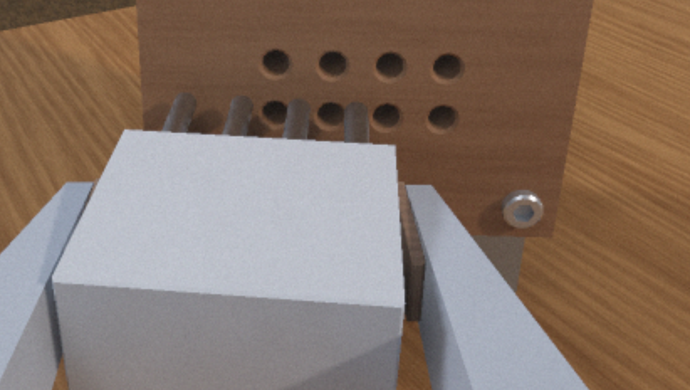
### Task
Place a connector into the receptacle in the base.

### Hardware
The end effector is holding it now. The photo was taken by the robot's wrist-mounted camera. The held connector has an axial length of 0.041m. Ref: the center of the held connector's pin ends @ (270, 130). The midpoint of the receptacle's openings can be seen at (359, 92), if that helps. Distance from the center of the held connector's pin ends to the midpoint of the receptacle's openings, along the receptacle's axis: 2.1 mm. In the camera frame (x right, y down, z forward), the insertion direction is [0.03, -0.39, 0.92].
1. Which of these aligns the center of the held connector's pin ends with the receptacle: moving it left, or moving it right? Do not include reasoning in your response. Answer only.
Right

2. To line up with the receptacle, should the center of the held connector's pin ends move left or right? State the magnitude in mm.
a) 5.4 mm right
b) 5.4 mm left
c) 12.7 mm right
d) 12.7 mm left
c

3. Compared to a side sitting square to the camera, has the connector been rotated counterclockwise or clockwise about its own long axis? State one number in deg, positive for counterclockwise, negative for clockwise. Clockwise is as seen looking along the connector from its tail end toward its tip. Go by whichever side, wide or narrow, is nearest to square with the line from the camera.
9

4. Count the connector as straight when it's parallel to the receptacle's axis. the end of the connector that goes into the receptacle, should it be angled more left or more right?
left

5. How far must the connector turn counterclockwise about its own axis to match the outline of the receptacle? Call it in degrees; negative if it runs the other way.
0

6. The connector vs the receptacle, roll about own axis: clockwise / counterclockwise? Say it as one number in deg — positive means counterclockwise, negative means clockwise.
0

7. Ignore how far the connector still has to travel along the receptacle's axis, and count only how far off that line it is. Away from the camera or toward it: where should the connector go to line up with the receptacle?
Toward it

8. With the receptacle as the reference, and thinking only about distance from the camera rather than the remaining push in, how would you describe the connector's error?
Further from the camera than the target

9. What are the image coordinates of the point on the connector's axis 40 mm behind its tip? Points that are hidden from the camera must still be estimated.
(228, 351)

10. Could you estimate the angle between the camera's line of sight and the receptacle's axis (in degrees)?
27 deg

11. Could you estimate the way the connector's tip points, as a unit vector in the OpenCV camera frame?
[0.09, -0.43, 0.90]

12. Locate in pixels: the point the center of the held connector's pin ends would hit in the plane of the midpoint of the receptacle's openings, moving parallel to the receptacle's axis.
(271, 123)

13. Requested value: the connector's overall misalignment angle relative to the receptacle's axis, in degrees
4 deg
